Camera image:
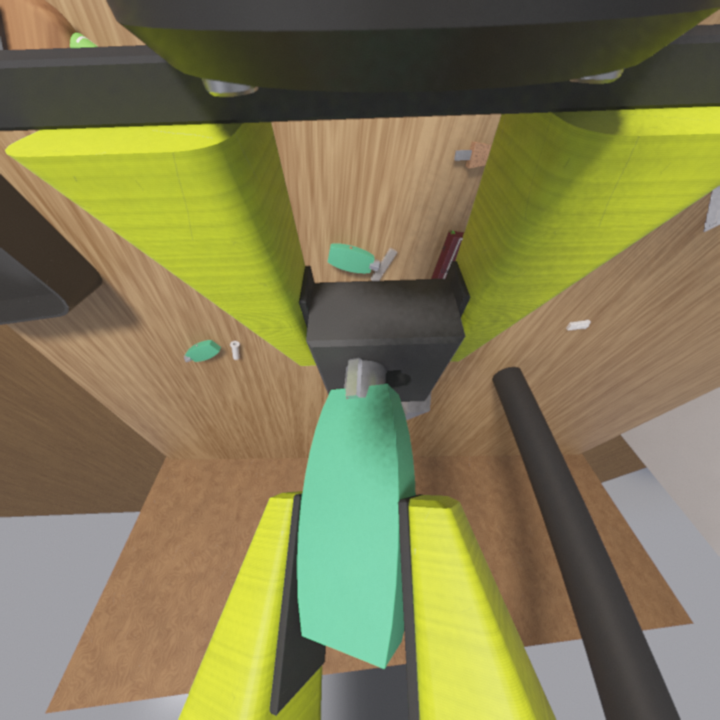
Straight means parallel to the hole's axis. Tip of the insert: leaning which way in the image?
Right
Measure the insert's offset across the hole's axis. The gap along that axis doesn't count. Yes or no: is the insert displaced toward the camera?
Yes
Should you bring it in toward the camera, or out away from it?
Out away from it
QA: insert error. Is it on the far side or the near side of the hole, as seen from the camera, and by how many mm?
Near side, 11.4 mm
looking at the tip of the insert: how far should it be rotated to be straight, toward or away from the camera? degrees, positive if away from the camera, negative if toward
+2.2°
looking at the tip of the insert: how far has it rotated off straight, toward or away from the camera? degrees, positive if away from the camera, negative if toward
-2.2°
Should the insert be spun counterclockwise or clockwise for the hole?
Clockwise
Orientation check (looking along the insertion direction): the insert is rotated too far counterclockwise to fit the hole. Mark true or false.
True
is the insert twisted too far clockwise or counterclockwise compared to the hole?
counterclockwise
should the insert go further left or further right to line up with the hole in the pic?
further right
